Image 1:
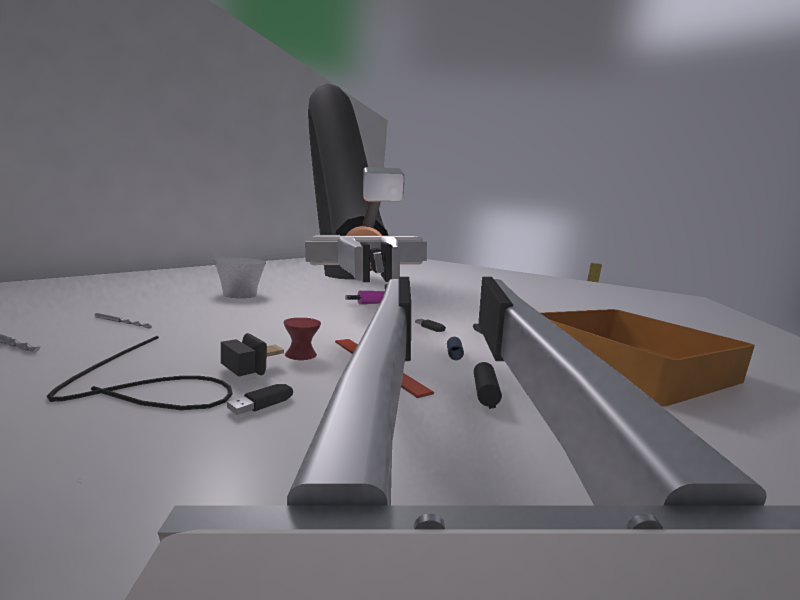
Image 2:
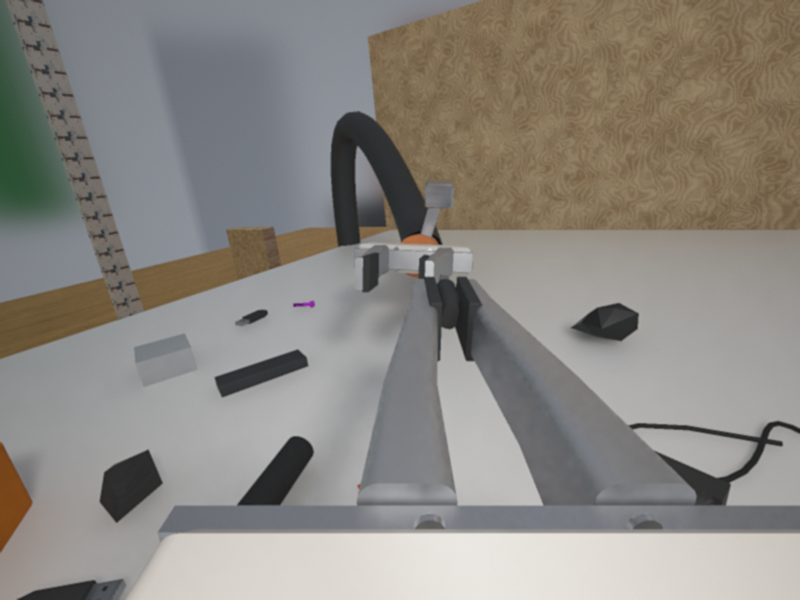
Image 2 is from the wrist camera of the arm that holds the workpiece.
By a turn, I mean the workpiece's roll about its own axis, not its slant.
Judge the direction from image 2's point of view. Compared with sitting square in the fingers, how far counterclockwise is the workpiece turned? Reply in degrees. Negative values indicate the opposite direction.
-10.0
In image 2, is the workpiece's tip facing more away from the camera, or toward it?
away
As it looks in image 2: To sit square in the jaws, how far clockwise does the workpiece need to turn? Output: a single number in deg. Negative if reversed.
-10.0
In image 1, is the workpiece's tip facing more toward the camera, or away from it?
toward
